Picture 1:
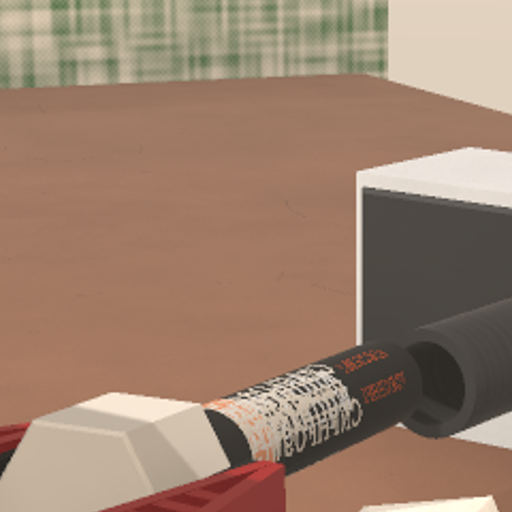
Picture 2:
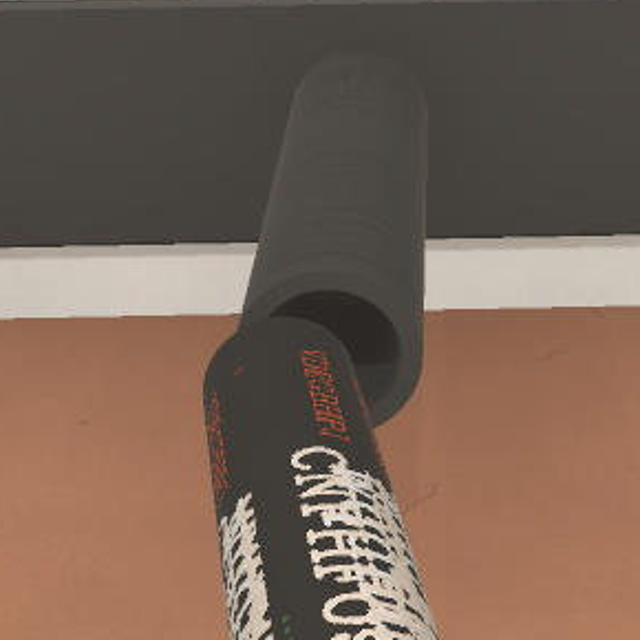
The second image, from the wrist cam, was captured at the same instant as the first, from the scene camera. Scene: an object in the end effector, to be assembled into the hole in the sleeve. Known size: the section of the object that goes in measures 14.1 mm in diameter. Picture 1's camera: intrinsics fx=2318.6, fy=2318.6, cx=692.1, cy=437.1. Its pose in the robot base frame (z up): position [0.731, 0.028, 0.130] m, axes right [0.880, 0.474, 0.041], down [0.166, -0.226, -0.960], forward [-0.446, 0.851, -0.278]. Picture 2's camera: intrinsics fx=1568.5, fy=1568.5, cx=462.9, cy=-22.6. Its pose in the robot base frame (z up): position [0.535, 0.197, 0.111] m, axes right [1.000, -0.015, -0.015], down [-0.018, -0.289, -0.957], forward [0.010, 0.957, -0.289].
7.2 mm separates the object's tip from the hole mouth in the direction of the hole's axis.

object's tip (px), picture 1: (382, 383)
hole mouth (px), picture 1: (428, 384)
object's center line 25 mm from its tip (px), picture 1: (314, 412)
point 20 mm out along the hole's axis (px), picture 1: (355, 410)
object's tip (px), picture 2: (279, 387)
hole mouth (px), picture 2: (328, 356)
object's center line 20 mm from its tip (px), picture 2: (304, 504)
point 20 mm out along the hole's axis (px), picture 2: (312, 478)
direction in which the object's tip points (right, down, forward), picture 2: [-0.21, -0.22, 0.95]
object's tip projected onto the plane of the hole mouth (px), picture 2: (286, 347)
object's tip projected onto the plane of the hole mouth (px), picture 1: (408, 373)
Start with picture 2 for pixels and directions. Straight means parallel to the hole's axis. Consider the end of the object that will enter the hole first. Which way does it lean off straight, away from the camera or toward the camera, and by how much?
Away from the camera, 5°
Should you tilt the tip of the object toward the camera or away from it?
toward
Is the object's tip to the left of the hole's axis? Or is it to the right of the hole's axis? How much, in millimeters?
4.1 mm left
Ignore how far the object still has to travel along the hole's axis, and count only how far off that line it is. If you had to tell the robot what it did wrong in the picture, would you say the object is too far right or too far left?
I'd say it's too far left.
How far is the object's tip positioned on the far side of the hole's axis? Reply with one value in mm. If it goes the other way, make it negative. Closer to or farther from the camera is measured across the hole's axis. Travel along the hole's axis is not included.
-0.3
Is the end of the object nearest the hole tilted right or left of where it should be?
left
